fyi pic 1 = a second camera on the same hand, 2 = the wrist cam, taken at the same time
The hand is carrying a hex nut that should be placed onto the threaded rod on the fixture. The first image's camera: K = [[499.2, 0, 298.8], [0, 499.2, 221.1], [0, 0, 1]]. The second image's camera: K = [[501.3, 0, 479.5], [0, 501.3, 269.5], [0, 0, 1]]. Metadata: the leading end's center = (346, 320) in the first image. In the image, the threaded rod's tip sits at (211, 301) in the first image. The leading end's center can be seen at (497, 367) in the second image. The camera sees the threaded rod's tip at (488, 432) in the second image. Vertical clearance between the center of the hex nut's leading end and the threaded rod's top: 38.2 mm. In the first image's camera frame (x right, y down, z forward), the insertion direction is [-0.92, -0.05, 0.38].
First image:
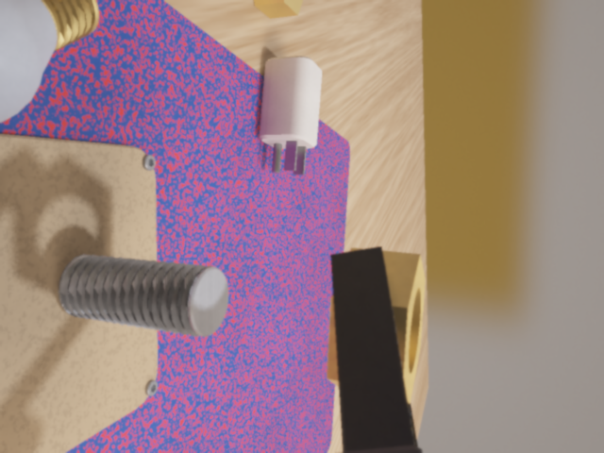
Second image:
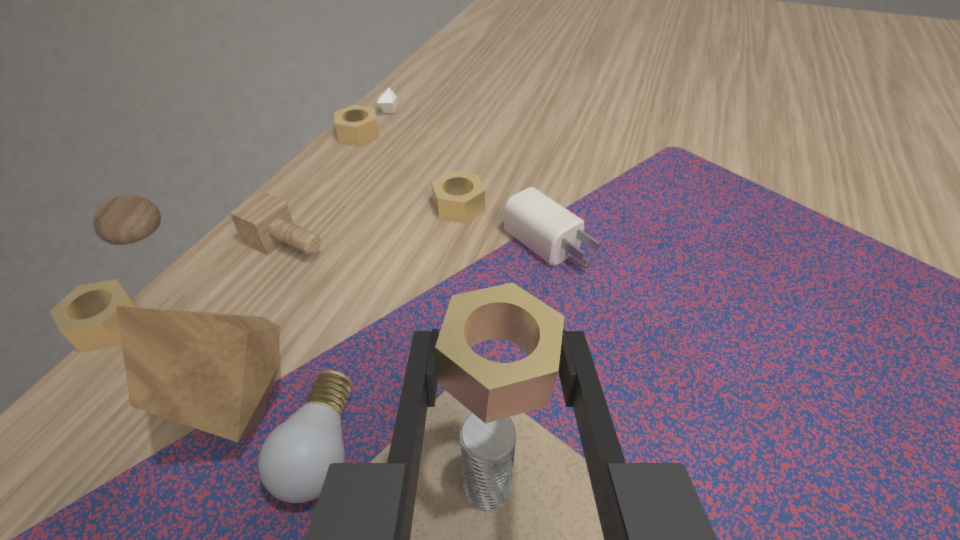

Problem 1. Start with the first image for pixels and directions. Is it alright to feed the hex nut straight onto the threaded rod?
No. Tilt the hex nut's tail end 2.4° nearer to the camera, pivoting on its leading end. Move the hex nut 2.4 mm nearer to the camera. Then push it straight on.
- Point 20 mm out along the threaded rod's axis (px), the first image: (277, 310)
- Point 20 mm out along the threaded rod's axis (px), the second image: (489, 402)
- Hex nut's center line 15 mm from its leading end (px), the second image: (501, 335)
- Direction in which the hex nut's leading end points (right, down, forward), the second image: [-0.05, 0.71, 0.71]
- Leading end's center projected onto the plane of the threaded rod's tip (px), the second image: (494, 429)
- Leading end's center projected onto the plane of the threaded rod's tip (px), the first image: (216, 303)
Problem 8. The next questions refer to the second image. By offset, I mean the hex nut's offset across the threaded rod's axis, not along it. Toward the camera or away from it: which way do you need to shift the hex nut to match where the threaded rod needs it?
Toward
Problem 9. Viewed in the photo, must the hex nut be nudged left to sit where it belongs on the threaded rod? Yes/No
Yes
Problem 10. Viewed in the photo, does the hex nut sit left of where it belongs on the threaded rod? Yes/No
No
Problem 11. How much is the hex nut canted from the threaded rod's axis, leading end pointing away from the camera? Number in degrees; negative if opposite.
-0.5
